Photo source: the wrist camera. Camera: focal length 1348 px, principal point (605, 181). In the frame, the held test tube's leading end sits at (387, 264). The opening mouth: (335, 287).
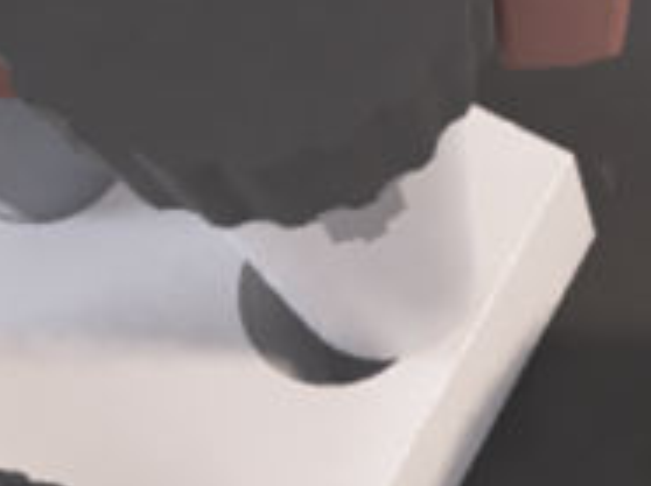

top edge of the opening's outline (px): (340, 191)
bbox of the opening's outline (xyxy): [238, 191, 433, 386]
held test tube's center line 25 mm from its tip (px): (362, 210)
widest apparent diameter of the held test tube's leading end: 176 px
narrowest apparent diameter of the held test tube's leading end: 168 px
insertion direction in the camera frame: [0.05, 0.27, 0.96]
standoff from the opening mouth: 1.3 mm
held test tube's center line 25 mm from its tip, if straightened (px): (333, 211)
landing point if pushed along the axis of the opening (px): (389, 266)
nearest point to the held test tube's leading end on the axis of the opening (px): (333, 285)
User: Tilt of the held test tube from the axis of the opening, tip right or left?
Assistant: left
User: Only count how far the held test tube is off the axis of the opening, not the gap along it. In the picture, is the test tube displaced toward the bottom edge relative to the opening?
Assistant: No
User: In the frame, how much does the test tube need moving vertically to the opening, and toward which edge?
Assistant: 2.4 mm, toward the bottom edge
